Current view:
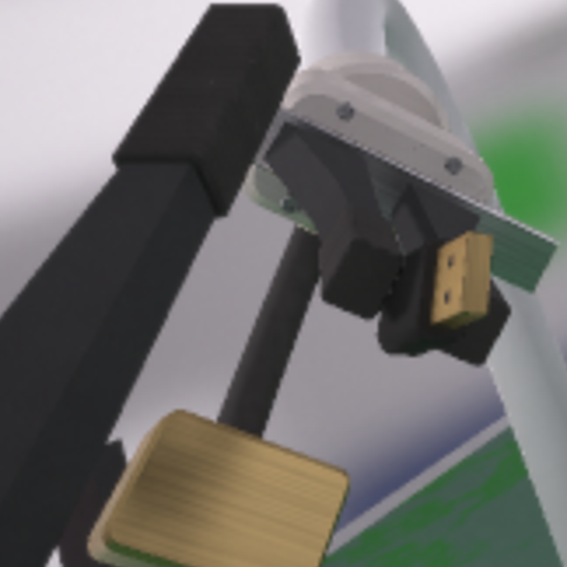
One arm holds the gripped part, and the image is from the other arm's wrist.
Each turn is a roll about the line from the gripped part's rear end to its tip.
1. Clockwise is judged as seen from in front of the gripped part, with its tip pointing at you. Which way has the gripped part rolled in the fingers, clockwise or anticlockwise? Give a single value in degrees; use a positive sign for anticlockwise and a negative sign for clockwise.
16
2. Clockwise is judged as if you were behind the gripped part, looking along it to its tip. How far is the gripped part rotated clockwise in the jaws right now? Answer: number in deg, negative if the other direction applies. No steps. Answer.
16
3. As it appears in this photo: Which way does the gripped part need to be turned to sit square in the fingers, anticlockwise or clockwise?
clockwise
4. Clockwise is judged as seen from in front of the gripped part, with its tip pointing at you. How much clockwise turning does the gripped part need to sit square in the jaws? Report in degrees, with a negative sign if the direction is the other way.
16
